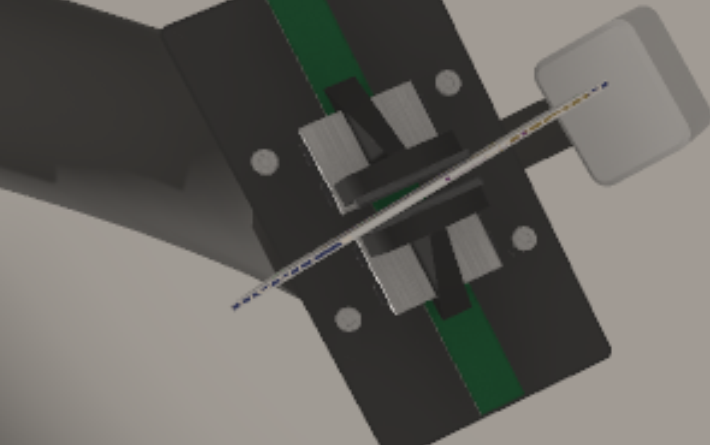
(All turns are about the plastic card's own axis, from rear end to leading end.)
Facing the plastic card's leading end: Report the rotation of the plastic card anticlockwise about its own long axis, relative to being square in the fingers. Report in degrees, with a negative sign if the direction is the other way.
7
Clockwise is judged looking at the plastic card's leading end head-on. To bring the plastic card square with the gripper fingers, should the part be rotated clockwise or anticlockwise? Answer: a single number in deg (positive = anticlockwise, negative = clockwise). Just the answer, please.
-7
